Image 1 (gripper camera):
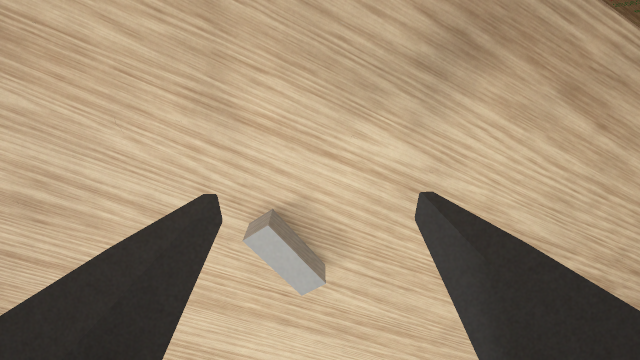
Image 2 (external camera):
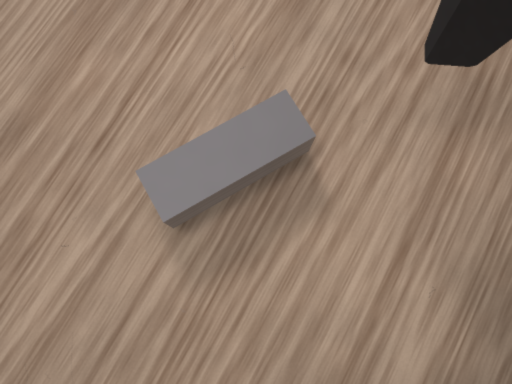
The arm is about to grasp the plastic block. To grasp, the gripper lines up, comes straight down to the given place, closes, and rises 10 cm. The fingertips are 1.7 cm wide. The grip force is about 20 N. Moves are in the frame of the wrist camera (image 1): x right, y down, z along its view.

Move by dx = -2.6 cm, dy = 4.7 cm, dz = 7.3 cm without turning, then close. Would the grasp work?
Yes

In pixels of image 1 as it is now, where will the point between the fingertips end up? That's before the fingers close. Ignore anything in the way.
(286, 255)

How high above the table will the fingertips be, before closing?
1.4 cm
